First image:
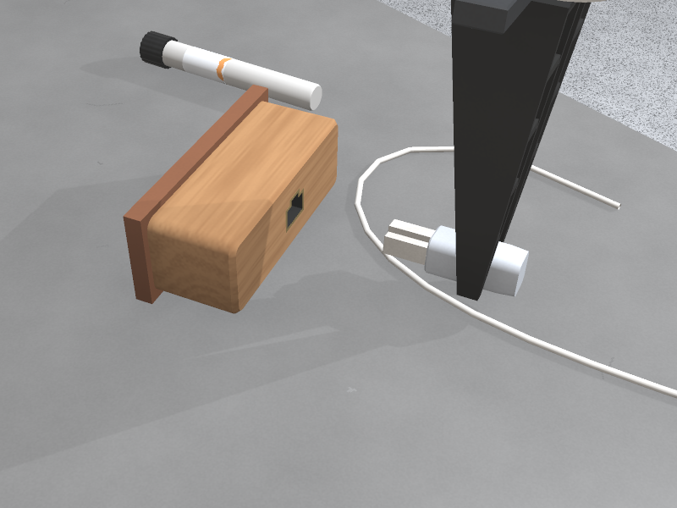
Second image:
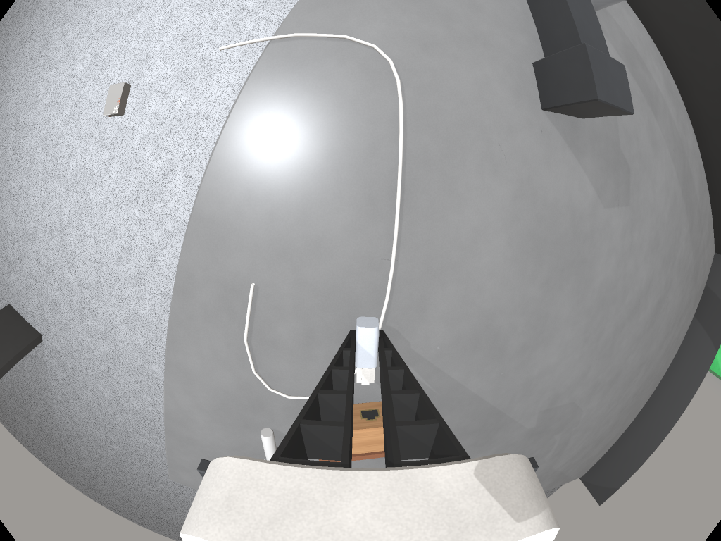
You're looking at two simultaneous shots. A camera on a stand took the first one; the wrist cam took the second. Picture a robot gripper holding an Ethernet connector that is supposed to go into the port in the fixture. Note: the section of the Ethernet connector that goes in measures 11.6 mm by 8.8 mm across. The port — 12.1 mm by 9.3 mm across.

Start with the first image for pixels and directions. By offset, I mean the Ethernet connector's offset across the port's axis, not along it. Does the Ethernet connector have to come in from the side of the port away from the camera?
Yes
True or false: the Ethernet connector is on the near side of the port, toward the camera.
False
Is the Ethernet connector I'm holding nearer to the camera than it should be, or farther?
It's farther than it should be.
